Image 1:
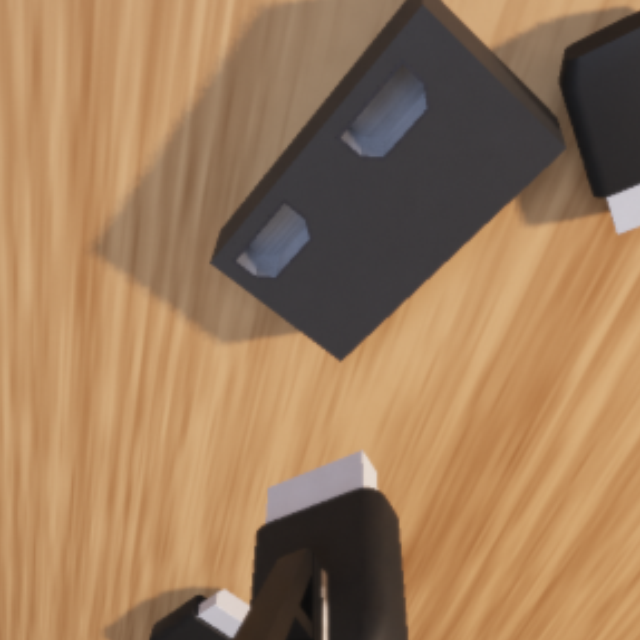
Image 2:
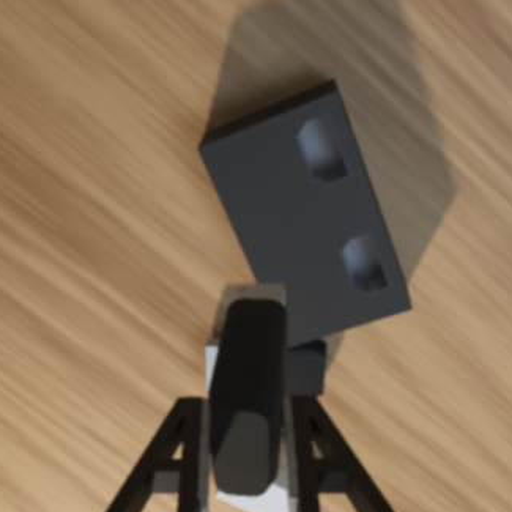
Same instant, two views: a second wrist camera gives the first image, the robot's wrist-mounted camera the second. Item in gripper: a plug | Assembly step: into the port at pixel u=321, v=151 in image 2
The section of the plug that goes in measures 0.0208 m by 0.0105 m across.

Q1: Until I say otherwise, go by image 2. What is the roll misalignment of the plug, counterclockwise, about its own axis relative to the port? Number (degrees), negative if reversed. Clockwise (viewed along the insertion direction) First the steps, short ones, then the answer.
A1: Across its tip, its midline runs from (239, 320) to (284, 322)
Matched to the port, that would run from (241, 327) to (282, 315)
So it's rolled about 22° clockwise
Answer: -22
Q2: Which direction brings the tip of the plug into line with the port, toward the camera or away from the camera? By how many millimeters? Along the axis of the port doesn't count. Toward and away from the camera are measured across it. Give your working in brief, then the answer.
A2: Image 2: tip at (261, 321), port at (321, 151)
Image 1: tip at (326, 486), port at (276, 245)
Let g be the gap along the axis, d the offset away from image 2's camera, and s the offset to the right in image 2
s ≈ -13.5 mm
In image 2 it looks 37.8 mm out along the axis: 0.29 g + 0.95 d + 0.09 s = 37.8
In image 1 it looks 42.1 mm out along the axis: 0.47 g - 0.56 d - 0.68 s = 42.1
Solving: g = 87.2 mm, d = 14.4 mm
Answer: toward, 14.4 mm
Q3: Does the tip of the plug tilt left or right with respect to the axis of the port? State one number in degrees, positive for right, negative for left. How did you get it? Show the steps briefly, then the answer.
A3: Tip at (261, 321)
30 mm back along its center line: (249, 400)
If it were straight, that would be at (252, 393)
The difference has a component of 3.3 px left
At about 4.97 px/mm, that's 3.3 / 4.97 = 0.7 mm
Its back end leans asin(0.7 / 30) = 1° that way, so its tip points right
Answer: 1
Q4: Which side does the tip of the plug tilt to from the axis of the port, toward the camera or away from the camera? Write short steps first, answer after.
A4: If it were straight, the plug would be seen about 29° from end-on
It's seen about 33° from end-on
Its back end leans 33 - 29 = 4° away from the camera, so its tip points toward the camera
Answer: toward
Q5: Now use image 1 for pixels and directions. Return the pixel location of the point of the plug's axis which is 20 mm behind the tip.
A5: (326, 559)
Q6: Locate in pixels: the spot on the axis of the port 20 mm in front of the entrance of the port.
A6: (267, 284)
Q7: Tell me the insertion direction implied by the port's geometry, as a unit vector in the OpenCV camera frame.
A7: [0.11, -0.70, 0.70]
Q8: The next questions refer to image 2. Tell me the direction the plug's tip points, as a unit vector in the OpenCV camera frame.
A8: [0.16, -0.55, 0.82]
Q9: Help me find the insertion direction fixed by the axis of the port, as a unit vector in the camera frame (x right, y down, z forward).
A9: [0.14, -0.51, 0.85]
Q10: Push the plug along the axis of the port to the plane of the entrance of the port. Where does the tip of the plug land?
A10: (277, 193)
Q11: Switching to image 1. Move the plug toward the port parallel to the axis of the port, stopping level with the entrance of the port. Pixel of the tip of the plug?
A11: (347, 266)
